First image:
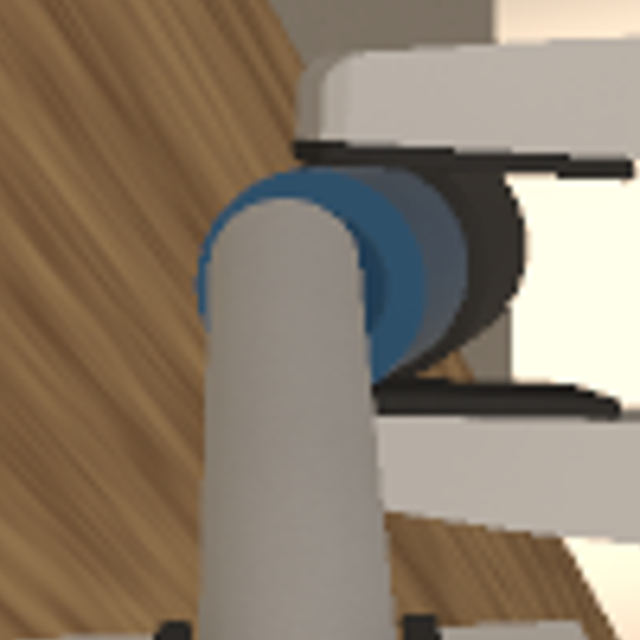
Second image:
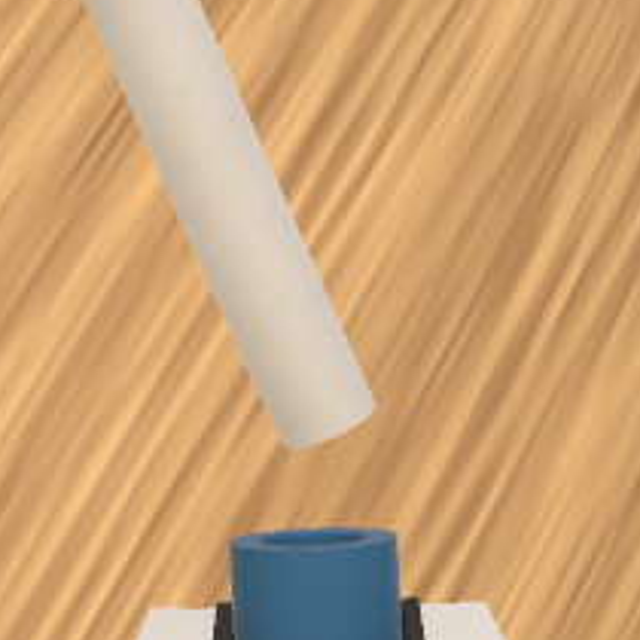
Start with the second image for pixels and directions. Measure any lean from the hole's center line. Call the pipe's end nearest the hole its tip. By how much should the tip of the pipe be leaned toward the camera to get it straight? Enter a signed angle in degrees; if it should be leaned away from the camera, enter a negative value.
14°
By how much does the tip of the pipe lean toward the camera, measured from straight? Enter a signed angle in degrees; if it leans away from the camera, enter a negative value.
-14°
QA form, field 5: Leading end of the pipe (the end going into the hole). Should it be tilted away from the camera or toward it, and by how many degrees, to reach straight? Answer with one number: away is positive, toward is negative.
-14°
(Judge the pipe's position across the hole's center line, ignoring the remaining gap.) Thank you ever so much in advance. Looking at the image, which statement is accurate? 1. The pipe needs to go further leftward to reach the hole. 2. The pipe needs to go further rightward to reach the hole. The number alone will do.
1
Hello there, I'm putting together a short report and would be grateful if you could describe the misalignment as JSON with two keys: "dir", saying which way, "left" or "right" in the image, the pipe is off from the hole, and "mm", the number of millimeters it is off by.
{"dir": "right", "mm": 2.2}
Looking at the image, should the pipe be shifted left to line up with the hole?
Yes
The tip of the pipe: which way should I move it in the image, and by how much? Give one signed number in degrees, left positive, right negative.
21°
